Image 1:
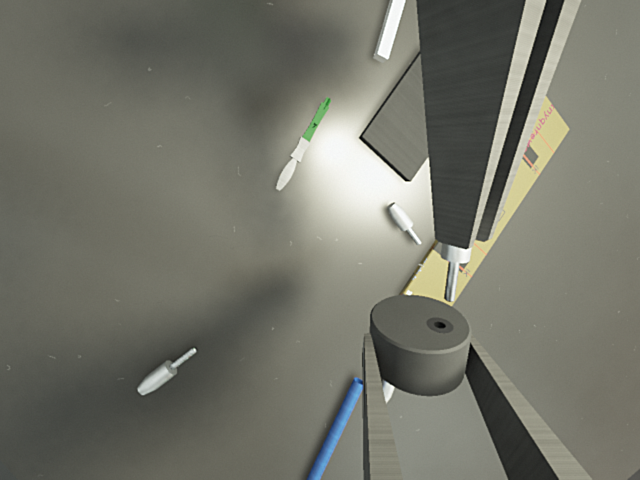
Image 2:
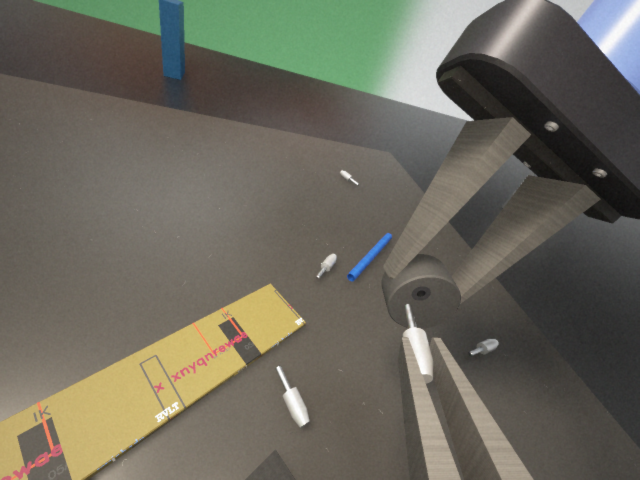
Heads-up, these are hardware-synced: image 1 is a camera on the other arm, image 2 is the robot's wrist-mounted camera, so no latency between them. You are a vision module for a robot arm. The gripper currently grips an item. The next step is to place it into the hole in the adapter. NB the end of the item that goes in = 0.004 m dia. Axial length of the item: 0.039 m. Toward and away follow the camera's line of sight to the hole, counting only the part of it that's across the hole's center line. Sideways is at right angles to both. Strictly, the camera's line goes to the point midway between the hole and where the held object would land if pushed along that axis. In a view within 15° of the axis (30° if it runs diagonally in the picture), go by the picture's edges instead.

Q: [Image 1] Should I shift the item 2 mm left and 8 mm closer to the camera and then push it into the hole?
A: Not yet. Tilt the item's tail end 5 deg closer to the camera, pivoting on its tip. Then make that move, and push it straight in.
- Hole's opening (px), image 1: (439, 325)
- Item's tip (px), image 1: (448, 300)
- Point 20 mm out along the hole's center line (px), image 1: (445, 279)
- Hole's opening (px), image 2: (421, 293)
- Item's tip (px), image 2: (407, 306)
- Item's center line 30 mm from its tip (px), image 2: (419, 358)
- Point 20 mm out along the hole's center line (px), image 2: (433, 322)
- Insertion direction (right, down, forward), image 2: [0.02, -0.51, 0.86]
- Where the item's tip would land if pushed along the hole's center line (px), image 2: (404, 296)
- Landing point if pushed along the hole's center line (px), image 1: (446, 314)
